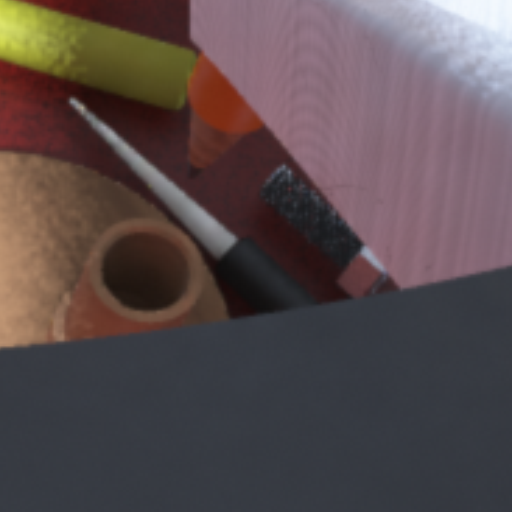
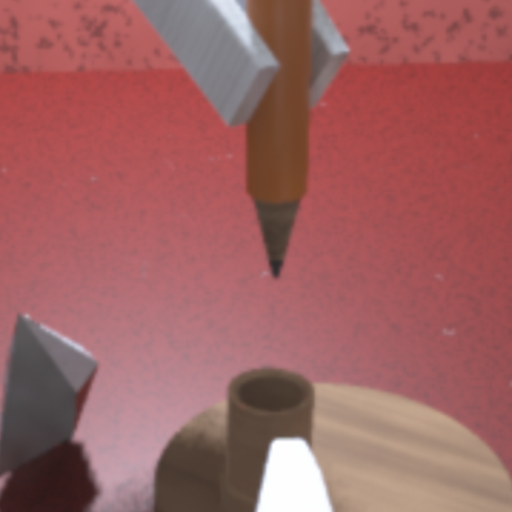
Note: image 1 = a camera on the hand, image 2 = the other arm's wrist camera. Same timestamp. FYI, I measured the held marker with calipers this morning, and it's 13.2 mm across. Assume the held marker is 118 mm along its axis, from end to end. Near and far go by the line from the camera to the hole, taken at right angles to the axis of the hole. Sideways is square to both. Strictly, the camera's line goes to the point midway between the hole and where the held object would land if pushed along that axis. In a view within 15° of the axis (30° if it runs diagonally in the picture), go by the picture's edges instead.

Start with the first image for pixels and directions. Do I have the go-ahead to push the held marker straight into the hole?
Yes. It's lined up and straight, so guide it straight in.
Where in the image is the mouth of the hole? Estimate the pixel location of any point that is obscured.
(146, 269)
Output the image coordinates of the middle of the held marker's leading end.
(190, 176)
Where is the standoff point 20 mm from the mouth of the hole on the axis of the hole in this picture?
(174, 211)
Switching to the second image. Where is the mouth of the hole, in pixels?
(271, 390)
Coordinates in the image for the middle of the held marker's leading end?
(275, 278)
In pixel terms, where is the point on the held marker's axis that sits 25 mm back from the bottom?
(277, 173)
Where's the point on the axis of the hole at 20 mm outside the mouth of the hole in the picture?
(274, 318)
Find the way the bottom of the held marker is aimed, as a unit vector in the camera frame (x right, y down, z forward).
[0.03, 0.86, 0.51]
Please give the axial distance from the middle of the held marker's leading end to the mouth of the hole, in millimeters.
30.5 mm
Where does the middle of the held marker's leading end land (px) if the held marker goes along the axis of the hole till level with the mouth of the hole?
(271, 391)
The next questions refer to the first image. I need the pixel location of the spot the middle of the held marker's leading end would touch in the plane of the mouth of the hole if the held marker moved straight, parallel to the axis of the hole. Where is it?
(147, 268)
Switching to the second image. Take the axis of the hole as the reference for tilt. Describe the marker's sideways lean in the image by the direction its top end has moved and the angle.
Left, 2°
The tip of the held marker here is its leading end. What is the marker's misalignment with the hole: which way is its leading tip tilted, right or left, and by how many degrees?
Right, 2 degrees
